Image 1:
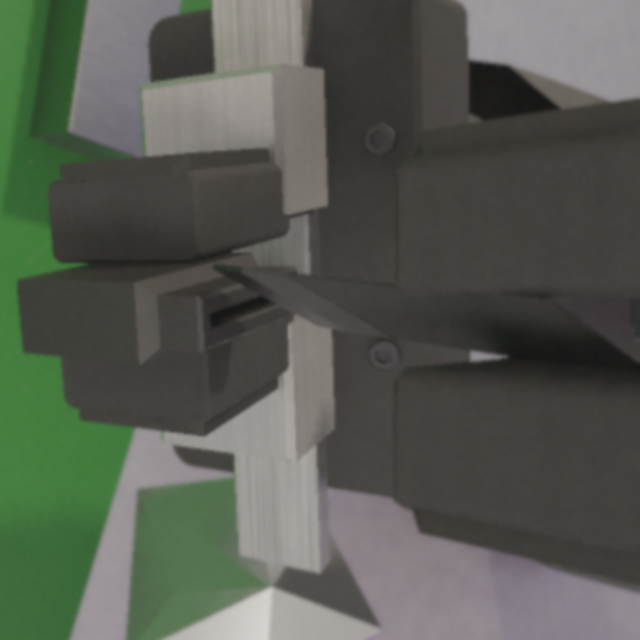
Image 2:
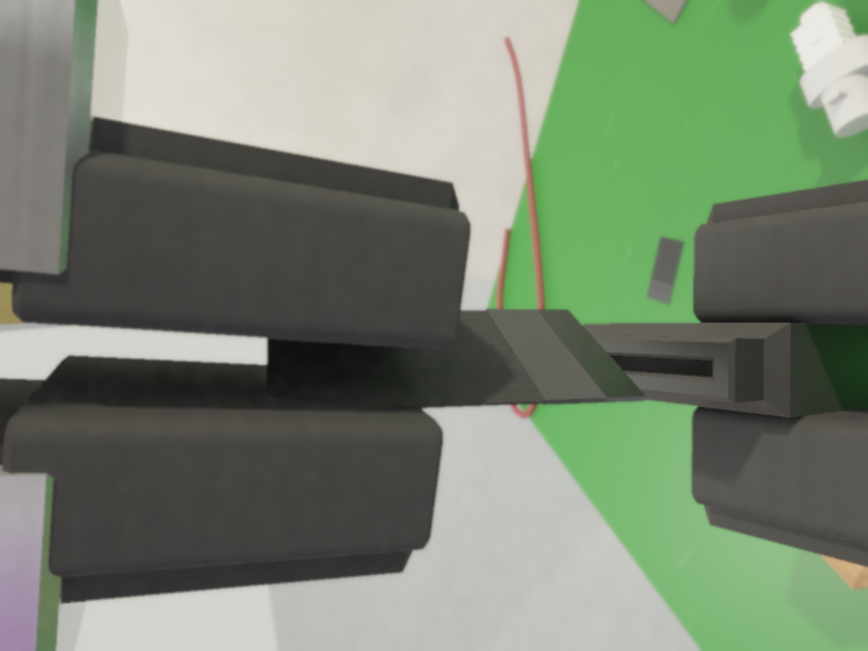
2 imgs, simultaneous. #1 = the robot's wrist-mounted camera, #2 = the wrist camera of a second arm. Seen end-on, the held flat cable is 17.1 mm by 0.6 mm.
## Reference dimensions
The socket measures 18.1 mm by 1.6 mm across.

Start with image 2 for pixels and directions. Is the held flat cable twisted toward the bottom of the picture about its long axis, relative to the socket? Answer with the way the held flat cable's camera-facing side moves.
yes
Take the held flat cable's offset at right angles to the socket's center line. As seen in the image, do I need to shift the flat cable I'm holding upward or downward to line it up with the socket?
downward
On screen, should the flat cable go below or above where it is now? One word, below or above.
below
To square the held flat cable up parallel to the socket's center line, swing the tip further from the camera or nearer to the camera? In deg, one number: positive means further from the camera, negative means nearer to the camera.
18
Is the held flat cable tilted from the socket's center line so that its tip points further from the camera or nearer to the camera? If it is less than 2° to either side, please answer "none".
nearer
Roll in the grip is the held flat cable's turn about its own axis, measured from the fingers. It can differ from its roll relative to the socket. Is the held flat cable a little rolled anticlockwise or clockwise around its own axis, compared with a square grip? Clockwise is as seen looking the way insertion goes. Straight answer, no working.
clockwise
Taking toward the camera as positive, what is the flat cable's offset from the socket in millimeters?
-1.4 mm
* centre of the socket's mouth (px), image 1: [254, 306]
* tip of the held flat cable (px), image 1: [268, 296]
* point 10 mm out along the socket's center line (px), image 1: [345, 310]
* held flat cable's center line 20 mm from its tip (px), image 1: [441, 320]
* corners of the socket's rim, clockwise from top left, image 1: [211, 313], [291, 286], [292, 299], [212, 329]
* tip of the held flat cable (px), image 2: [602, 350]
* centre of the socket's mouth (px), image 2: [629, 363]
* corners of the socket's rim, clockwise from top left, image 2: [565, 352], [710, 360], [710, 377], [565, 366]
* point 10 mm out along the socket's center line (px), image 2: [558, 365]
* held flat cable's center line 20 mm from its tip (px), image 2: [411, 352]
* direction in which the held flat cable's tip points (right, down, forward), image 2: [0.97, 0.00, 0.26]
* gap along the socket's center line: 2.4 mm
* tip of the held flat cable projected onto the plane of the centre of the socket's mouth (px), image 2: [618, 350]
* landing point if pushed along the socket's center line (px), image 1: [247, 296]
